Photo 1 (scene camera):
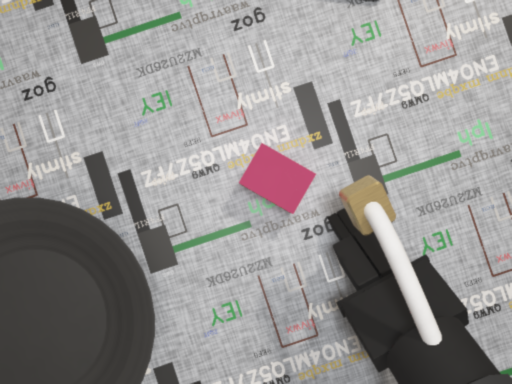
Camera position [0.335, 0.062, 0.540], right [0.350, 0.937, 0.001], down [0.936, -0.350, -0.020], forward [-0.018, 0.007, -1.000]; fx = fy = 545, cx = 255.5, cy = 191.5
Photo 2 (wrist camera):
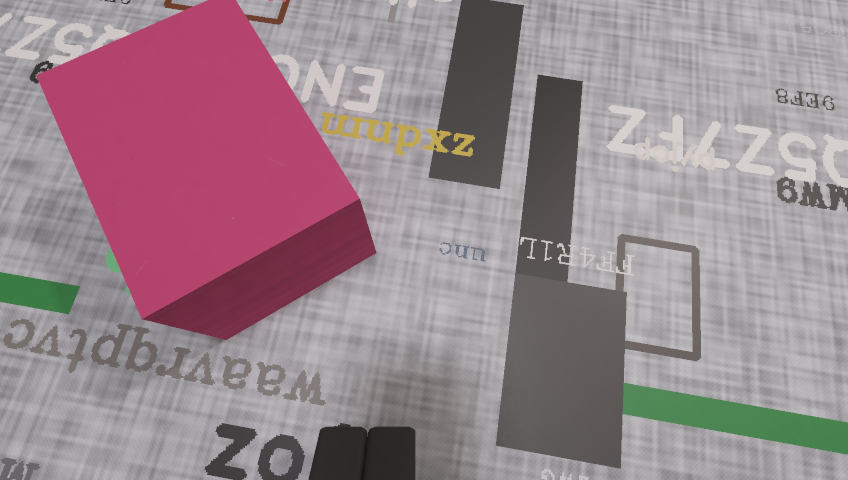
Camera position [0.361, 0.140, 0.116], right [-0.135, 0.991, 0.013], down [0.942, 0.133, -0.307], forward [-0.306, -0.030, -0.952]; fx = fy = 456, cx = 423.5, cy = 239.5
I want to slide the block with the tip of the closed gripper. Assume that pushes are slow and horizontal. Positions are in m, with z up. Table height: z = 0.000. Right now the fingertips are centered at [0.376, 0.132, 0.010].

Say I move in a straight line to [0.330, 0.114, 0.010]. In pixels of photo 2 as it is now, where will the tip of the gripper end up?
[330, 237]

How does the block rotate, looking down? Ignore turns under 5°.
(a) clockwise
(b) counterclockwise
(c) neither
b

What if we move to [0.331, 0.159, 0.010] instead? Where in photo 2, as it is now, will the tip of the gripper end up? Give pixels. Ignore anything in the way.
[515, 267]

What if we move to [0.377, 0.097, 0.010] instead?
[207, 434]
